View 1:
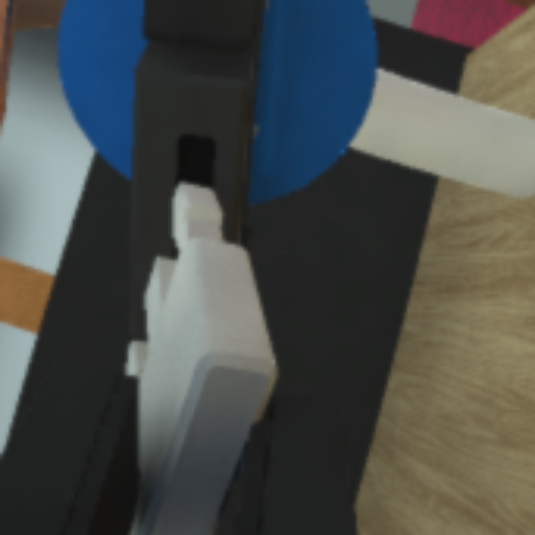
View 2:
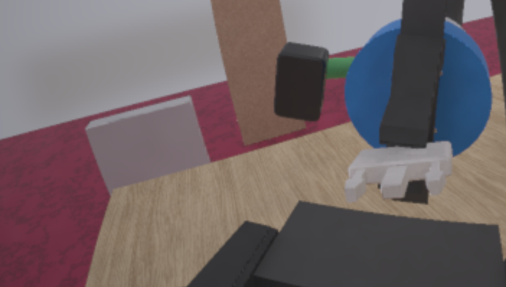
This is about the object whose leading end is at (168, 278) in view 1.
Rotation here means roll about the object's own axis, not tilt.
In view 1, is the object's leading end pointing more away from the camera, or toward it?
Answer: Away

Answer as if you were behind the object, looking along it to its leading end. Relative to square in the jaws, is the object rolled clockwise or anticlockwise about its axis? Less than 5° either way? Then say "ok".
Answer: Clockwise

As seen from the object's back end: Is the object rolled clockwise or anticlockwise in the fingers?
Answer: Clockwise

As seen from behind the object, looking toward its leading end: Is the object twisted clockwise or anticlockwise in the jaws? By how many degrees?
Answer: Clockwise, 13.1°

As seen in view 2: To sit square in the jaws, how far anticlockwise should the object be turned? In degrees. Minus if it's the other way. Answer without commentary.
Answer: -13.1
